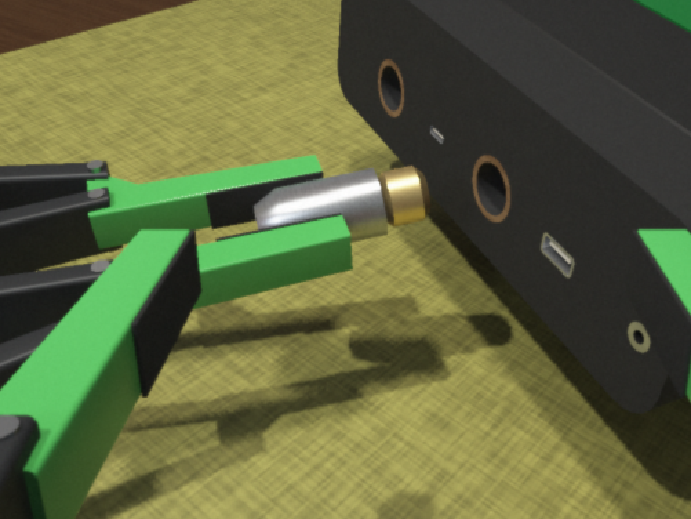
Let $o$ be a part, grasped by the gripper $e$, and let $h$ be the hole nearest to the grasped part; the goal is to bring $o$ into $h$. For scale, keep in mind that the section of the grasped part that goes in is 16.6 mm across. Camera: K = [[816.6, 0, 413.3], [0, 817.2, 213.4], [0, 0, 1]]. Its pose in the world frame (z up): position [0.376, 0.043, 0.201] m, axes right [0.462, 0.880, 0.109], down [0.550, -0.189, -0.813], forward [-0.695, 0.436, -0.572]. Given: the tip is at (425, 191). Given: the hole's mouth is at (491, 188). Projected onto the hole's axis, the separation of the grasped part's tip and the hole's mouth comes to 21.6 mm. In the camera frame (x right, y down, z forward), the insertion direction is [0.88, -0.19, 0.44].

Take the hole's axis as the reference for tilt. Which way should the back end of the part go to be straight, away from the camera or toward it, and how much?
Toward the camera, 18 degrees.

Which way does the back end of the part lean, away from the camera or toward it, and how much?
Away from the camera, 18 degrees.

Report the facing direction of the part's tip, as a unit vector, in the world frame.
[0.23, 0.95, 0.20]

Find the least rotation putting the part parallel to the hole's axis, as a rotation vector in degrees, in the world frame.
[-12, 0, 14]

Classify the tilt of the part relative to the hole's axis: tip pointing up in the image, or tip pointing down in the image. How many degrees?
Up, 1 deg

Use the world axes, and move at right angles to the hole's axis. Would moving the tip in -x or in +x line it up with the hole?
+x

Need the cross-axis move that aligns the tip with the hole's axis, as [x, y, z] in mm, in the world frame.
[3.0, 0.0, -1.7]

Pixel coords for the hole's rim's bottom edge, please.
(496, 215)

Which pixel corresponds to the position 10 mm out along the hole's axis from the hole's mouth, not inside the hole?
(463, 194)

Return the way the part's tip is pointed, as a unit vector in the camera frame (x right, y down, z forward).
[0.97, -0.21, 0.14]

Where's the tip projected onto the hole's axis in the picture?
(429, 201)

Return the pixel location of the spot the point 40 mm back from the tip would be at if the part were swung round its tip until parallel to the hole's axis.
(298, 217)

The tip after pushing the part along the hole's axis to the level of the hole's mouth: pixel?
(486, 179)
